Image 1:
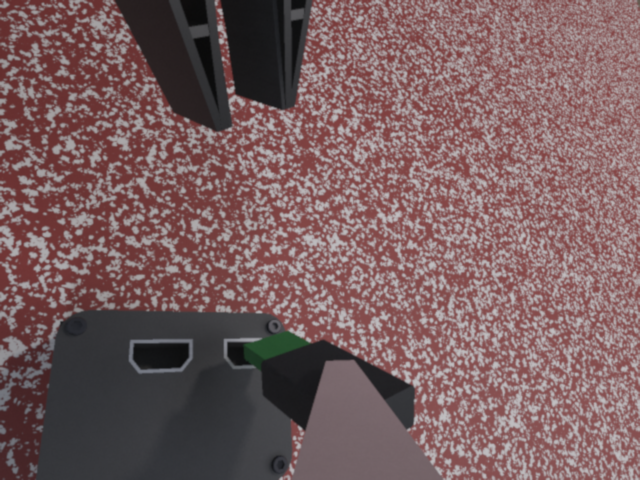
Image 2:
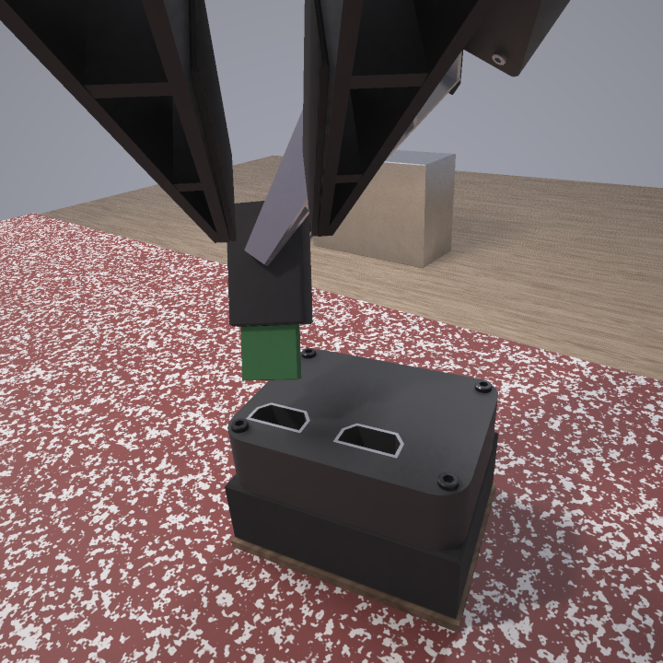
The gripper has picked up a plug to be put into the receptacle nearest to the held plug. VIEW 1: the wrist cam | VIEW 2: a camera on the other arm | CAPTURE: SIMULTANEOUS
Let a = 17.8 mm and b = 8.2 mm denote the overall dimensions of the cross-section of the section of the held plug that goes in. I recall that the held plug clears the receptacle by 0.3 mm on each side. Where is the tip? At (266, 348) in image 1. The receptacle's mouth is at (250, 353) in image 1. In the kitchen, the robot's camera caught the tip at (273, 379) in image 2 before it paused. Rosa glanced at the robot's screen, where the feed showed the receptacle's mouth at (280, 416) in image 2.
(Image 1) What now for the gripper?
Tilt the plug's tail end 29° toward the top of the picture and 3° nearer to the camera, pivoting on its tip. Roll it 15° clockwise, as seen from its tail end. Move the plug 0.9 mm nearer to the camera. Then slide it straight in.
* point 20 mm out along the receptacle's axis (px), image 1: (270, 345)
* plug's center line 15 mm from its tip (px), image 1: (290, 363)
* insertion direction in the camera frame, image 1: [-0.46, 0.34, 0.82]
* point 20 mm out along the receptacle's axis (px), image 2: (274, 364)
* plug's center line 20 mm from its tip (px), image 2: (271, 316)
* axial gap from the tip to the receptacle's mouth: 14.3 mm
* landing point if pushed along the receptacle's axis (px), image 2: (278, 415)
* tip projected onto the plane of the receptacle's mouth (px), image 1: (253, 353)
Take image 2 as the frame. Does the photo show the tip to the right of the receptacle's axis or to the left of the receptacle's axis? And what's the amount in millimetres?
0.7 mm left
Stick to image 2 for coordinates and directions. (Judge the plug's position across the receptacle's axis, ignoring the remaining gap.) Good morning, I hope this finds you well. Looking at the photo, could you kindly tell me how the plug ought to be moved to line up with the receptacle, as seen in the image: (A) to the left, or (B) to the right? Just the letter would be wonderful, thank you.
B
